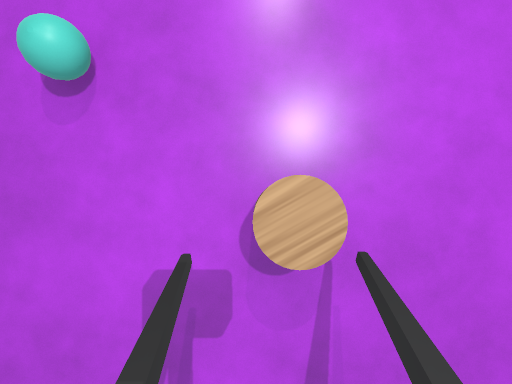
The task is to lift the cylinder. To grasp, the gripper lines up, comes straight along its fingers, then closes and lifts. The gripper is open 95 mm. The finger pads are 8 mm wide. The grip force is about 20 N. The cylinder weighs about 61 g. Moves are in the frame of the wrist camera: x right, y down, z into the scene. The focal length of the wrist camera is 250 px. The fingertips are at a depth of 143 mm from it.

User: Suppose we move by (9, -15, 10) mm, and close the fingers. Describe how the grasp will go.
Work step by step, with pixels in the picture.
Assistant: Open fingertips: (209, 229) and (364, 228)
Their height above the table: 31 mm
Way in: clear.
The fingers overlap it by 24 mm from their tips.
Width at the pads: 50 mm
Once gripped, the pads press on it about 5° from head-on.
Weight: about 61 g
Center of mass: (293, 218)
The pads can hold that.
Answer: It's held firmly, and lifts cleanly.
